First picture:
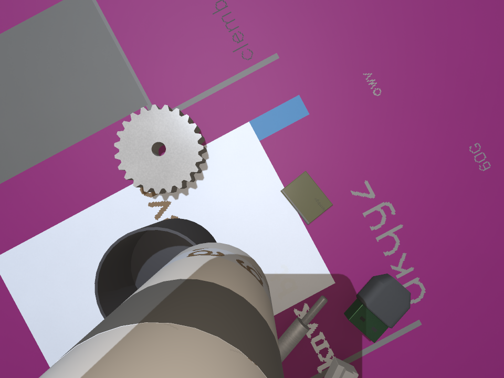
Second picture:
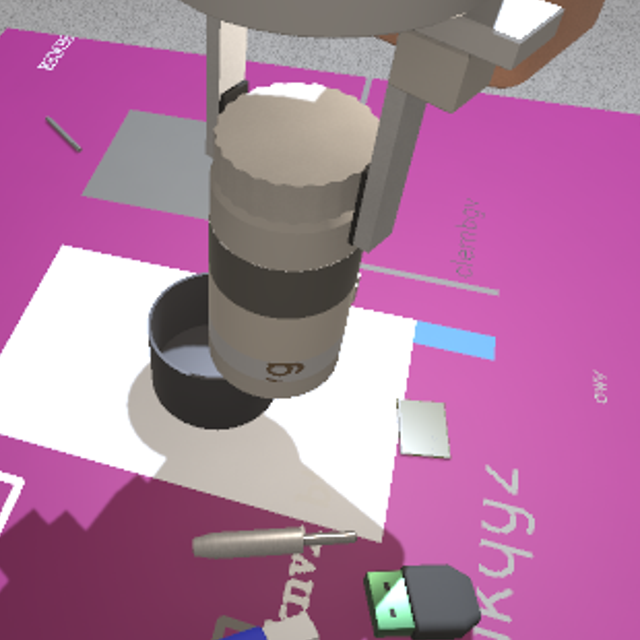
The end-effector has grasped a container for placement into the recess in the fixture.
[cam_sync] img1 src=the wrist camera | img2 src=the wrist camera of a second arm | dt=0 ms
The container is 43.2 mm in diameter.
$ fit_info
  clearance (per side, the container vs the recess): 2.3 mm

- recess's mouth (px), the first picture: (154, 286)
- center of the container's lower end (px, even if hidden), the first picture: (213, 297)
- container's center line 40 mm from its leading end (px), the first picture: (189, 367)
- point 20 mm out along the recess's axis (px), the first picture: (133, 307)
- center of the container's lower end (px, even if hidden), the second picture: (273, 347)
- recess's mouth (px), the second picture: (216, 322)
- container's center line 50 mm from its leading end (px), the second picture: (284, 243)
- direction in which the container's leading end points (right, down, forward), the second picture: [0.06, 0.64, 0.77]
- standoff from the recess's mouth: 10 mm
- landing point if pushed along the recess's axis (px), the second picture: (271, 365)
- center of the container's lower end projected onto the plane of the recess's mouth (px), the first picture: (217, 287)
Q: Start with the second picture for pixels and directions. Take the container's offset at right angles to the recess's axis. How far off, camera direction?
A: 17 mm too close to the camera.
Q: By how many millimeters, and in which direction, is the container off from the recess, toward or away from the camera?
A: 17 mm toward the camera
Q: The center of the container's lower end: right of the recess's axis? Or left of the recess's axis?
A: right
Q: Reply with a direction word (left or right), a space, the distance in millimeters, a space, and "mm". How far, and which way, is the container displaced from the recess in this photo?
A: right 20 mm
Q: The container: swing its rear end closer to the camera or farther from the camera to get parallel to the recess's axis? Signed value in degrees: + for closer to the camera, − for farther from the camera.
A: 0
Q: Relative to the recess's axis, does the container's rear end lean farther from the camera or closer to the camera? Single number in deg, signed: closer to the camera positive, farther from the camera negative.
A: 0
